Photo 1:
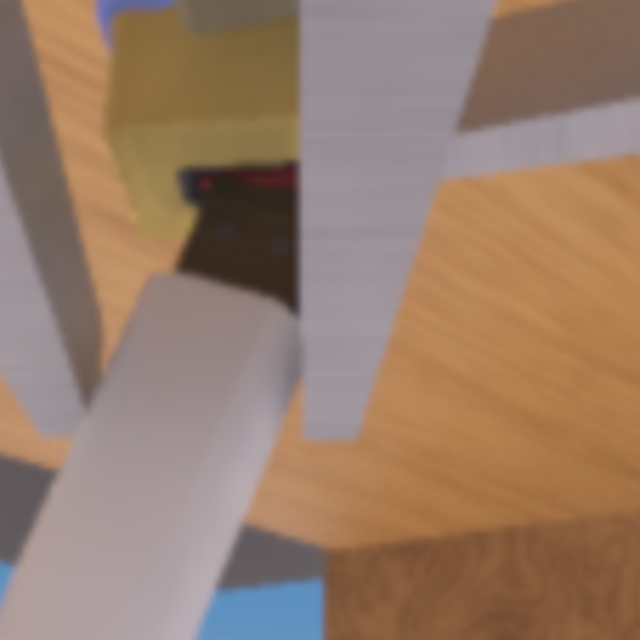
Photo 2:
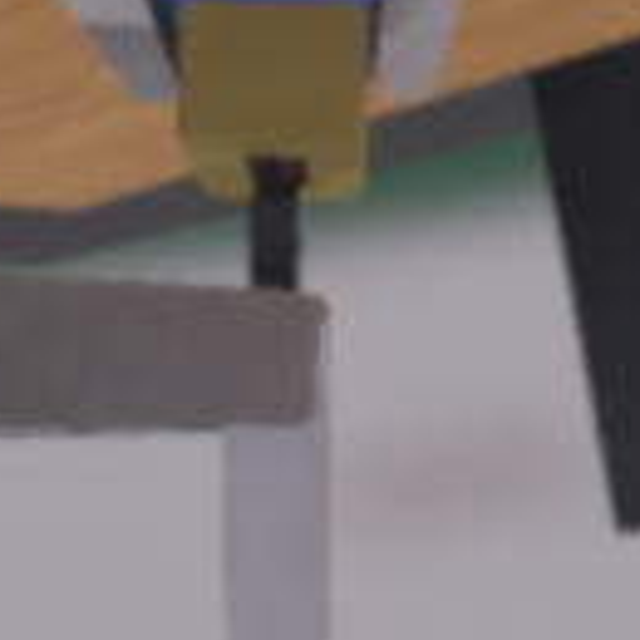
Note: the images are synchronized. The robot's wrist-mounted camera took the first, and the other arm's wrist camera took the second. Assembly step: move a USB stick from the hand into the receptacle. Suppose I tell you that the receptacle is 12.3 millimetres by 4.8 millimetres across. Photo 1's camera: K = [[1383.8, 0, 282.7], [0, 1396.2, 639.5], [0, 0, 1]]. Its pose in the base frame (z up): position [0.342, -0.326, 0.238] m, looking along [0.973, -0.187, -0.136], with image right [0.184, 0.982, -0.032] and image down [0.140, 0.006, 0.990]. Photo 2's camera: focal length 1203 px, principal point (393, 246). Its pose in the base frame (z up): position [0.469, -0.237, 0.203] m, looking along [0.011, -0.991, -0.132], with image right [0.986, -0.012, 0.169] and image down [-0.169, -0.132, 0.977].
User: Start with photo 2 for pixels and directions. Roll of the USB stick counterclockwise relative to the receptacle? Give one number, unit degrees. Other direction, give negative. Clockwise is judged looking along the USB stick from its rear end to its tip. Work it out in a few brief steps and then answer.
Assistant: Across its tip, its midline runs from (252, 188) to (299, 188)
Matched to the receptacle, that would run from (252, 188) to (299, 188)
So it's rolled about 0°
Answer: 0
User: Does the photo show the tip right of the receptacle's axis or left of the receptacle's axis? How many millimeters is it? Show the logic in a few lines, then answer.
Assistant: Tip at (276, 188), receptacle at (278, 173)
Gap along the axis ≈ 2.1 mm
Pushed straight in, it lands at (276, 166)
Its miss has a component of 1.5 px left
Scale that way ≈ 10.3 px/mm
Offset = 1.5 / 10.3 = 0.1 mm
Answer: Left, 0.1 mm
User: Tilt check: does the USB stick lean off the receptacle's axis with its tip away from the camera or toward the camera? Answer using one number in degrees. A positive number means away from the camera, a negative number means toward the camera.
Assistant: -20
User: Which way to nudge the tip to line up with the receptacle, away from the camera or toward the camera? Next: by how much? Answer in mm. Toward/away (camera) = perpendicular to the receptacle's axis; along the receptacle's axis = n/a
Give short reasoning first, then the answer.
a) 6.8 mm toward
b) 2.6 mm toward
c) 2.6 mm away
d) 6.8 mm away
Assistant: Photo 2: tip at (276, 188), receptacle at (278, 173)
Photo 1: tip at (278, 202), receptacle at (250, 184)
Let g be the gap along the axis, d the offset away from photo 2's camera, and s the offset to the right in photo 2
s ≈ -0.1 mm
In photo 2 it looks 1.5 mm out along the axis: 0.97 g + 0.23 d = 1.5
In photo 1 it looks 2.6 mm across the axis (right is positive): -0.99 d + 0.11 s = 2.6
Solving: g = 2.2 mm, d = -2.6 mm
Answer: c
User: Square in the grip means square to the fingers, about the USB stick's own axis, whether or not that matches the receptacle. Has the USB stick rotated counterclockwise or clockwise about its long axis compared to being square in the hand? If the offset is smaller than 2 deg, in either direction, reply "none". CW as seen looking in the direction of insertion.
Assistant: Counterclockwise
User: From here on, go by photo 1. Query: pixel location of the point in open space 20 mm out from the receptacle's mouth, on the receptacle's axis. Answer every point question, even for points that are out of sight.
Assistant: (244, 378)
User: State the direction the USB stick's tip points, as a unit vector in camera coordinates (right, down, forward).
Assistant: [0.36, -0.90, 0.24]
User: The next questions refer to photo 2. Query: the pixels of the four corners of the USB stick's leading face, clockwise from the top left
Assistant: (257, 180), (302, 180), (297, 196), (247, 196)
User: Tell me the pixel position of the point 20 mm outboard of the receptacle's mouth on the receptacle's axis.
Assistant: (275, 376)
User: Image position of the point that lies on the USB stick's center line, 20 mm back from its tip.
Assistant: (277, 388)
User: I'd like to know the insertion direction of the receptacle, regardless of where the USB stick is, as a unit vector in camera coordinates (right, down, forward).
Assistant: [0.00, -0.98, 0.17]
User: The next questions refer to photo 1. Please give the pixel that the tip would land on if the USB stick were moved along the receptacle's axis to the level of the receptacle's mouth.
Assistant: (278, 182)
